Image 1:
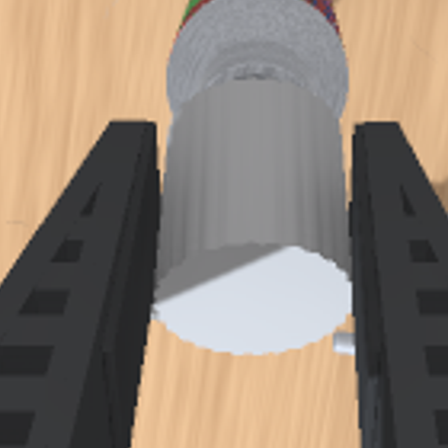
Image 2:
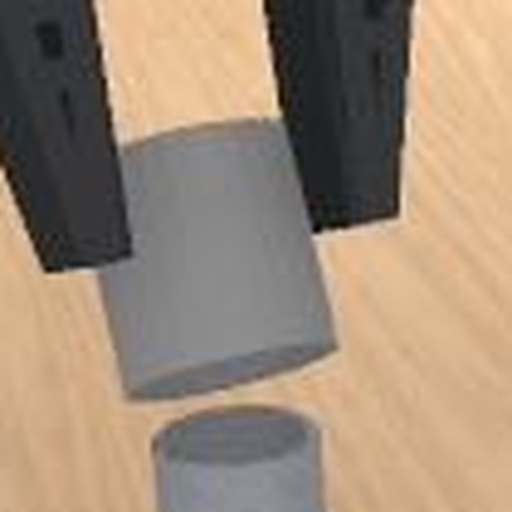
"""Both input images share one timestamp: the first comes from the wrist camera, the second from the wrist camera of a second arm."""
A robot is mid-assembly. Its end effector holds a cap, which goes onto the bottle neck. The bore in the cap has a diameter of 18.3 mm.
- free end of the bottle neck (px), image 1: [255, 124]
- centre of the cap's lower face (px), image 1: [254, 137]
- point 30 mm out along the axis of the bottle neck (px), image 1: [251, 221]
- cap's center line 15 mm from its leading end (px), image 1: [254, 239]
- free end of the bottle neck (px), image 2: [235, 434]
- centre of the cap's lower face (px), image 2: [233, 372]
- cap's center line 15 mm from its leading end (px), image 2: [198, 228]
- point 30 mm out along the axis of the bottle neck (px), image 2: [213, 148]
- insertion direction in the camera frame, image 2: [0.04, 0.95, 0.30]
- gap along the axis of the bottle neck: 7 mm
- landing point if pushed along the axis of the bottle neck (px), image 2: [238, 436]
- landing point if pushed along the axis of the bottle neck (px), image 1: [255, 119]

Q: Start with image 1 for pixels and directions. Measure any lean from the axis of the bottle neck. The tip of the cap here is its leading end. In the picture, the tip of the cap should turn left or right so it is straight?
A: right

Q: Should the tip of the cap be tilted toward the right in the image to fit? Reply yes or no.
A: yes

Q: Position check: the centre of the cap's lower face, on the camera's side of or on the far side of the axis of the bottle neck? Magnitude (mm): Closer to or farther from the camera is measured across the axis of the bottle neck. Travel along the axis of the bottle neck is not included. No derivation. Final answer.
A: 1 mm to the camera's side

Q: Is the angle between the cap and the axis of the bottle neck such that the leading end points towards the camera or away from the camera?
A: towards

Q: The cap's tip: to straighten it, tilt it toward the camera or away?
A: Away, by 29.6°.

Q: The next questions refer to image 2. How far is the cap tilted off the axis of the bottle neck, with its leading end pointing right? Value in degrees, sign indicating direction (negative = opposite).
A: 9.1

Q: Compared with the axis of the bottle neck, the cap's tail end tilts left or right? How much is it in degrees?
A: 9.1 degrees left
